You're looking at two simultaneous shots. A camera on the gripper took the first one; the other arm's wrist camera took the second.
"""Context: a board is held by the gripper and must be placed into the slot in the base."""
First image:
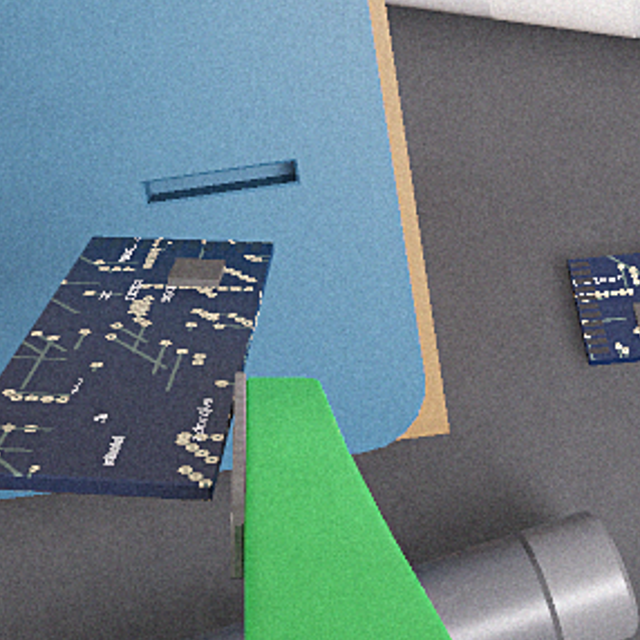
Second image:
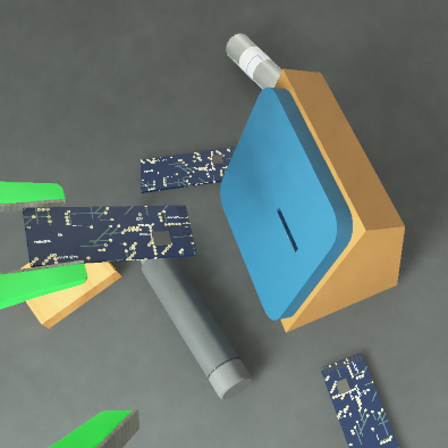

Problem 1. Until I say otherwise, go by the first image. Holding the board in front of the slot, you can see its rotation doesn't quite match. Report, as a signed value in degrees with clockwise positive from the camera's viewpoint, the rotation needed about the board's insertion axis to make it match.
-9.4 degrees
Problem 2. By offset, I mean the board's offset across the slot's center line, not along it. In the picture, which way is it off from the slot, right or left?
left
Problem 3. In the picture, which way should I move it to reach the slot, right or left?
right
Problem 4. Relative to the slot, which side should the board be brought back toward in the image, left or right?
Right
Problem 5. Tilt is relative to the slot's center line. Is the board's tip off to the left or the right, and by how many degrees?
The right, 2.7°
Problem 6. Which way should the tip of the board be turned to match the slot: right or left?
Left
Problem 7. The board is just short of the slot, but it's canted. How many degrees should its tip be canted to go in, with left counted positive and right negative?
+2.7°
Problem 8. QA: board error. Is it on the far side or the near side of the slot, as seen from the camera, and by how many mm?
Near side, 5.6 mm
